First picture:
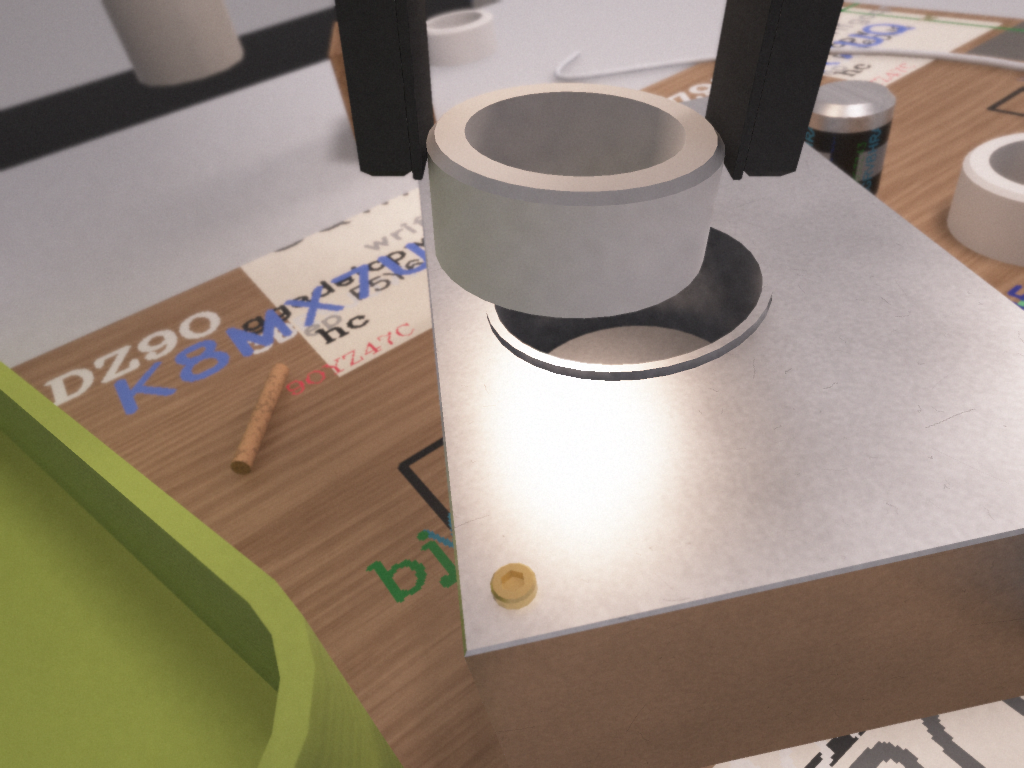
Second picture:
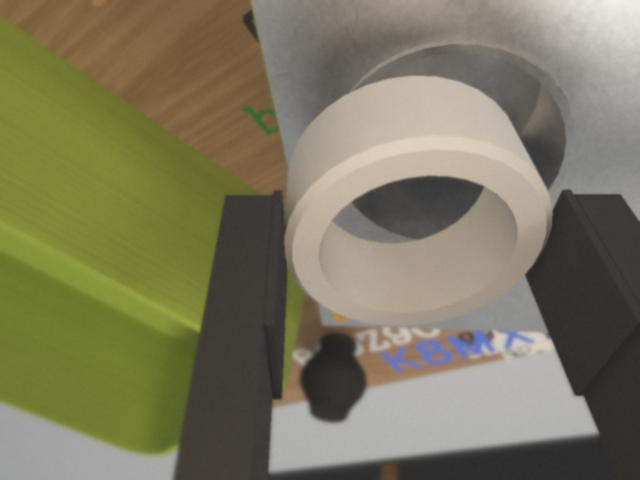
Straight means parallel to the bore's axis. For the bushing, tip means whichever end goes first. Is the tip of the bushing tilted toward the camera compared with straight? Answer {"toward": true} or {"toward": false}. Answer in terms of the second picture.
{"toward": true}
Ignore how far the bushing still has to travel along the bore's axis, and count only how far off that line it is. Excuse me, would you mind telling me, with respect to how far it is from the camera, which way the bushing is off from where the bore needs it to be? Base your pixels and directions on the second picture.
Too near the camera
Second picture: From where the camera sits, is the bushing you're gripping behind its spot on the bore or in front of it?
In front
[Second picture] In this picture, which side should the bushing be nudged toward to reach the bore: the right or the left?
It should be nudged toward the right.
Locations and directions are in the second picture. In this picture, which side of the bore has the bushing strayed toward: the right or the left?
It has strayed toward the left.
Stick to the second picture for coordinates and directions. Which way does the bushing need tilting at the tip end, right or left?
Right
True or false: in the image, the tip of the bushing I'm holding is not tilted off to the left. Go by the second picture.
False
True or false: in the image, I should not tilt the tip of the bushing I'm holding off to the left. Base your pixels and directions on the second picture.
True
